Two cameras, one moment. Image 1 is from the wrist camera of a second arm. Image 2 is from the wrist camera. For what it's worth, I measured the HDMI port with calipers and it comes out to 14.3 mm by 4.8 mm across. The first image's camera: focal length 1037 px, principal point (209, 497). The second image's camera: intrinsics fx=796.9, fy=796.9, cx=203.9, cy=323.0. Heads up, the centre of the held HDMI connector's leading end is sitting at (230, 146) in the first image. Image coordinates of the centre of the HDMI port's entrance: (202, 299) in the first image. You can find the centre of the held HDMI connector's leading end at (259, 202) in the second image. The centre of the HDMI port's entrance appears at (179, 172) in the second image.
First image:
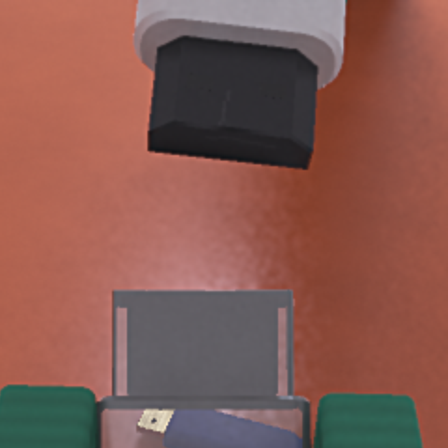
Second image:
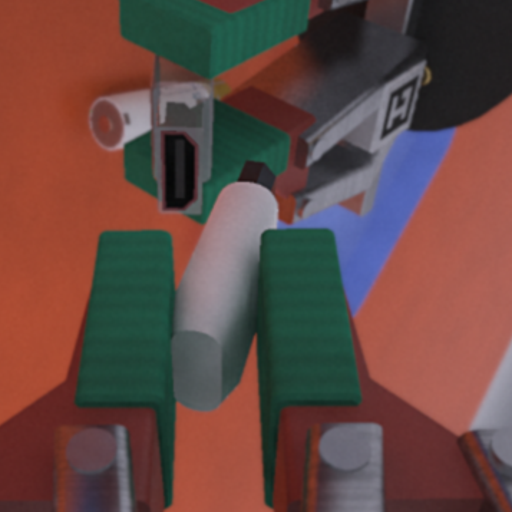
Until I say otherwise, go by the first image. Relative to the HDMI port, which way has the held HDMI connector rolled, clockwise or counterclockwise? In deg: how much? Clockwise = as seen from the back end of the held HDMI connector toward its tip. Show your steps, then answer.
Across its tip, its midline runs from (147, 137) to (312, 156)
Matched to the HDMI port, that would run from (147, 139) to (313, 154)
So it's rolled about 2° counterclockwise
Final answer: 2° counterclockwise
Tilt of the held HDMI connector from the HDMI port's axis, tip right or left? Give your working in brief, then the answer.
Tip at (230, 146)
10 mm back along its center line: (238, 48)
If it were straight, that would be at (229, 31)
The difference has a component of 9.2 px right
At about 11.64 px/mm, that's 9.2 / 11.64 = 0.8 mm
Its back end leans asin(0.8 / 10) = 5° that way, so its tip points left
Final answer: Left
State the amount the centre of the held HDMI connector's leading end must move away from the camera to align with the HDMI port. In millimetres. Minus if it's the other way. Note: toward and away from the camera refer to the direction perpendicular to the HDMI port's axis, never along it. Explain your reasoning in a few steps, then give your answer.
The first image: tip at (230, 146), HDMI port at (202, 299)
The second image: tip at (259, 202), HDMI port at (179, 172)
Let g be the gap along the axis, d the offset away from the first image's camera, and s the offset to the right in the first image
s ≈ 2.6 mm
In the first image it looks 12.6 mm out along the axis: 0.97 g - 0.24 d = 12.6
In the second image it looks 12.1 mm across the axis (right is positive): -1.0 d = 12.1
Solving: g = 10.0 mm, d = -12.1 mm
Final answer: +12.1
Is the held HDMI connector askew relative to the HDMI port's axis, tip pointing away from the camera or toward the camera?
Toward
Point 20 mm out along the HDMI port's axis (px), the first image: (201, 94)
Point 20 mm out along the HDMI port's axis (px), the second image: (175, 256)
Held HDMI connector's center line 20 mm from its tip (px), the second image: (229, 283)
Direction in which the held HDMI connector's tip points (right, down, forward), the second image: [0.25, -0.64, 0.73]
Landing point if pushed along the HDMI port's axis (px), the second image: (257, 163)
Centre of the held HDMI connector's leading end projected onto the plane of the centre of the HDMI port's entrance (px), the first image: (231, 263)
